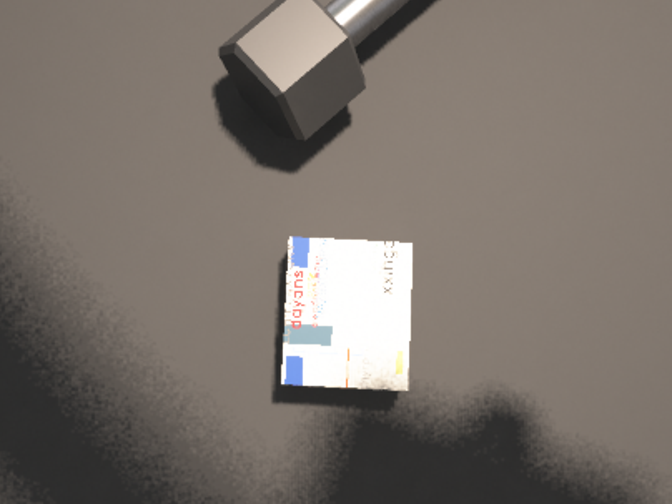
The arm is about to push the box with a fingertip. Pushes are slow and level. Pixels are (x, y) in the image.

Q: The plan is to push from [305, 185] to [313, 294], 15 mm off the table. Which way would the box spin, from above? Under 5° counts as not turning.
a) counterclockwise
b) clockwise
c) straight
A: a
